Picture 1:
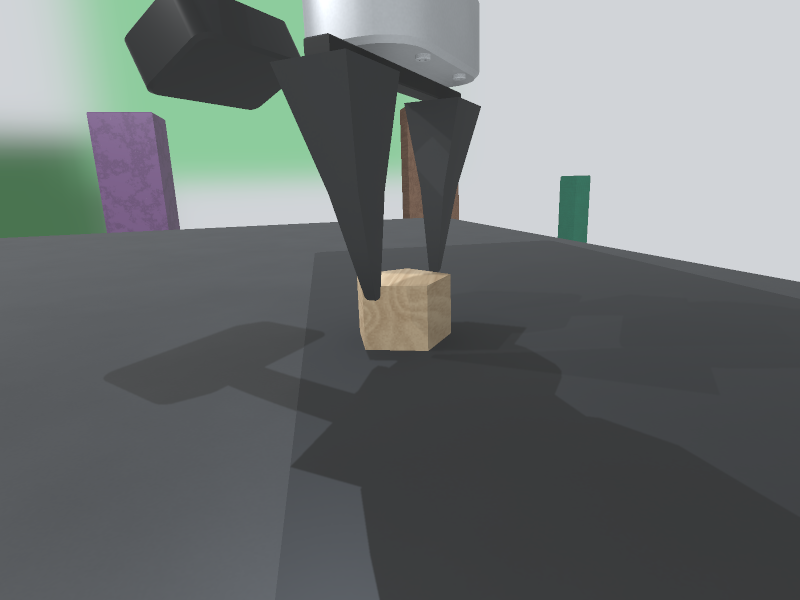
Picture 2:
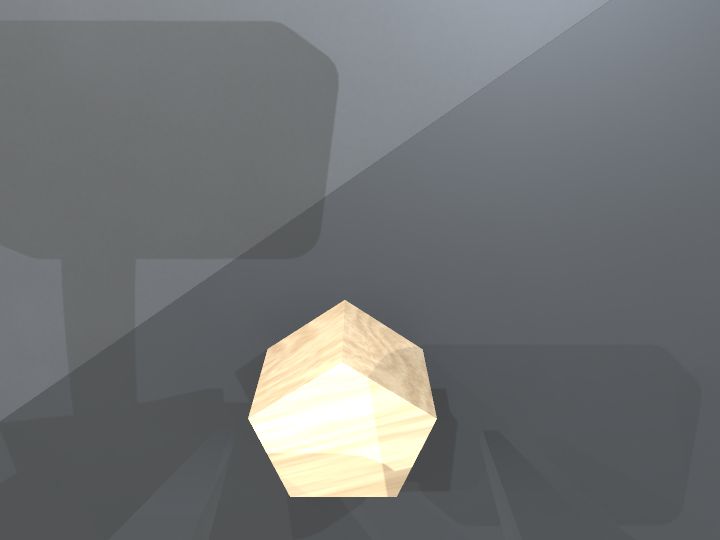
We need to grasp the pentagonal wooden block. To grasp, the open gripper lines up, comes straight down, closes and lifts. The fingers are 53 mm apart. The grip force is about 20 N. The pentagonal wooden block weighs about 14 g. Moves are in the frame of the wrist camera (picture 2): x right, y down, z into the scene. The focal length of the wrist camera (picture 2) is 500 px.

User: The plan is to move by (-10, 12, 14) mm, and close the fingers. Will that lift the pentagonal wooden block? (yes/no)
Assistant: no

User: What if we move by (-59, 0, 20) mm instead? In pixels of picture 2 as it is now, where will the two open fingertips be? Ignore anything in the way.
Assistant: (20, 410) and (229, 409)

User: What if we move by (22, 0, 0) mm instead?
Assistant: (336, 436) and (583, 435)
